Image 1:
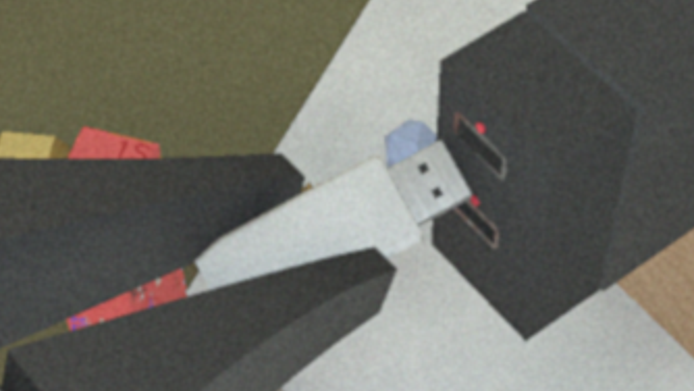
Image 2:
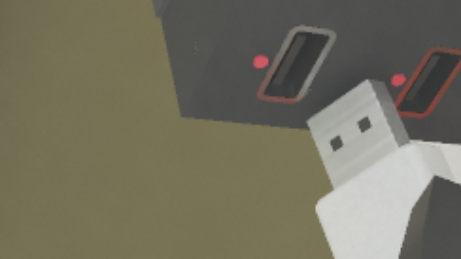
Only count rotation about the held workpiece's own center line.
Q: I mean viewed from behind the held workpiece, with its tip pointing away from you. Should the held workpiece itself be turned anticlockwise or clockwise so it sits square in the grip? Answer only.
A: anticlockwise
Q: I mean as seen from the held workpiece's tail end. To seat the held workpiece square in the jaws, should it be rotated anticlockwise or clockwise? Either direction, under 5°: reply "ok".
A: anticlockwise
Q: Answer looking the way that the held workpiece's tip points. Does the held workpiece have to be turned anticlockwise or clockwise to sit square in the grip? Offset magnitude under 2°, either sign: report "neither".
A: anticlockwise
